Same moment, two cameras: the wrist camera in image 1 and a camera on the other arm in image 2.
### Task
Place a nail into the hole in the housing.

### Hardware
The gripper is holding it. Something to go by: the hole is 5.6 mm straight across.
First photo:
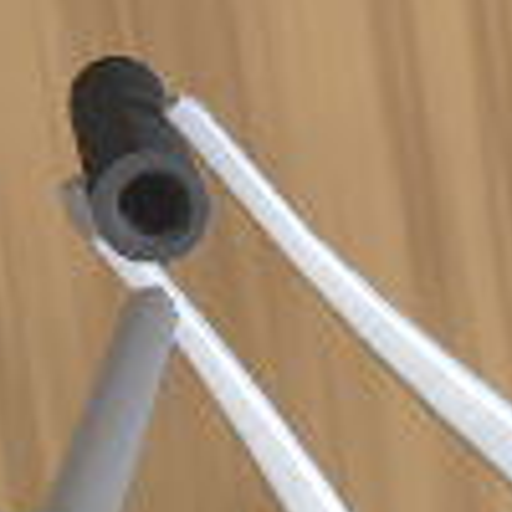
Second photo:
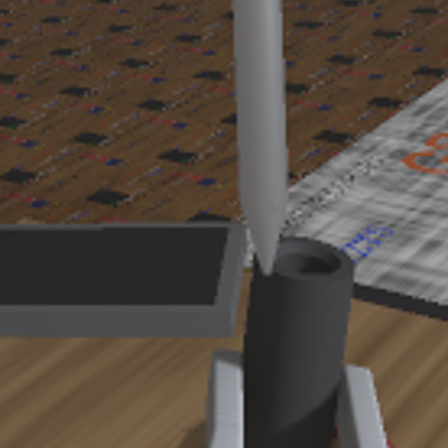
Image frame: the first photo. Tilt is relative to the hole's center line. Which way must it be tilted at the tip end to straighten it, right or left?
left
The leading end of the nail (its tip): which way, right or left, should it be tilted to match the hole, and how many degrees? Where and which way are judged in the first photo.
Left, 11°
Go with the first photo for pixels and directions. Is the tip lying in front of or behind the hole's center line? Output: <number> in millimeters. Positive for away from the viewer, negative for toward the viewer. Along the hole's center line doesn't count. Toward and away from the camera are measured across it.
7
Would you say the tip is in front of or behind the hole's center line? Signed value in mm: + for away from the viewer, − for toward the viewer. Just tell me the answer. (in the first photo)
7
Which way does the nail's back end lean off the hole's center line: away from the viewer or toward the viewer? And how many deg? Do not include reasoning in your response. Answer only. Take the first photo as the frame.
5 deg toward
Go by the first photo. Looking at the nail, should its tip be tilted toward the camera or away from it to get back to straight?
toward
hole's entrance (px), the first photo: (150, 207)
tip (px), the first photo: (159, 288)
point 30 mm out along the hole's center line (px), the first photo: (190, 328)
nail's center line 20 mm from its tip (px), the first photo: (132, 365)
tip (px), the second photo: (266, 273)
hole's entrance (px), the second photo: (304, 258)
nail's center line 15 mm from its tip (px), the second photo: (261, 119)
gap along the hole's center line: 1 mm
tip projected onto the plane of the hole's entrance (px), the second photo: (265, 279)
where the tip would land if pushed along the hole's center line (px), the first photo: (158, 286)
